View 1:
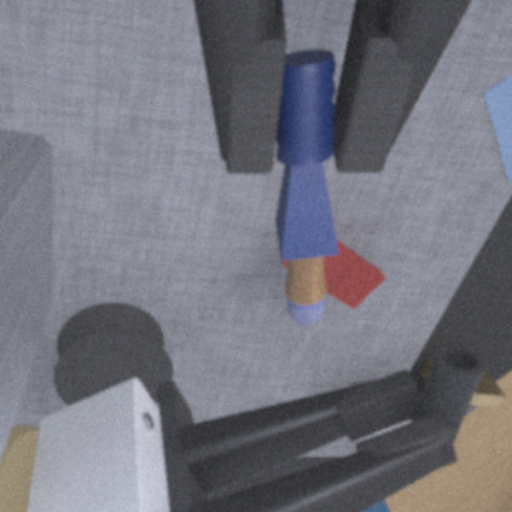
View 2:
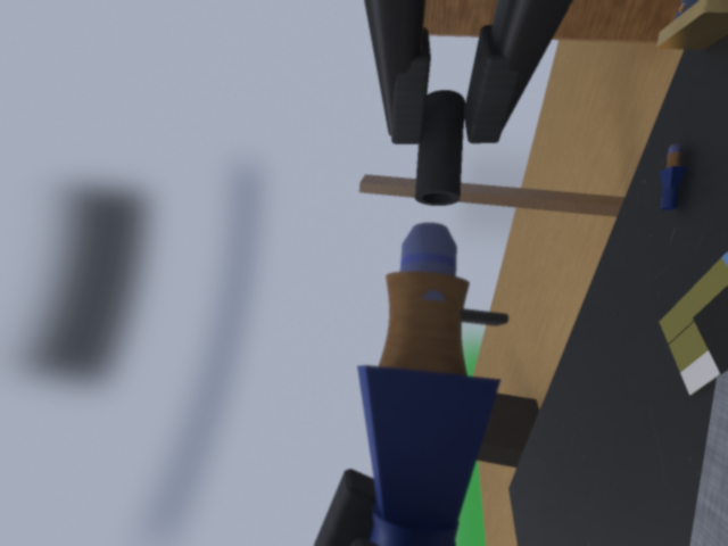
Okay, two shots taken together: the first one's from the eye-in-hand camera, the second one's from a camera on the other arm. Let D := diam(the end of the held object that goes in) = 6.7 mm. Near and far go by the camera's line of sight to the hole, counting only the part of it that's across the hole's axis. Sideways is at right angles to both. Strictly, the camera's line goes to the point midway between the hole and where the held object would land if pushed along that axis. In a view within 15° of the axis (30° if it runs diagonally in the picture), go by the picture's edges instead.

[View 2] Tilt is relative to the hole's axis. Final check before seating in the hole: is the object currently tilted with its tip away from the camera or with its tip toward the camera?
It is tilted with its tip 7° away from the camera.
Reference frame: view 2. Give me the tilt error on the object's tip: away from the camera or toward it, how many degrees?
Away from the camera, 7°
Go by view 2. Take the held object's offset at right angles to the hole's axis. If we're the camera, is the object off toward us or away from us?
toward us
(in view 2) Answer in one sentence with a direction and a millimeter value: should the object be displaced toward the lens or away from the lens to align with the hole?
It should be displaced 38.2 mm away from the lens.
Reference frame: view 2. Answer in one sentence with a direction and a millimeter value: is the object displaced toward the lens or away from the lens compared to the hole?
It is displaced 38.2 mm toward the lens.
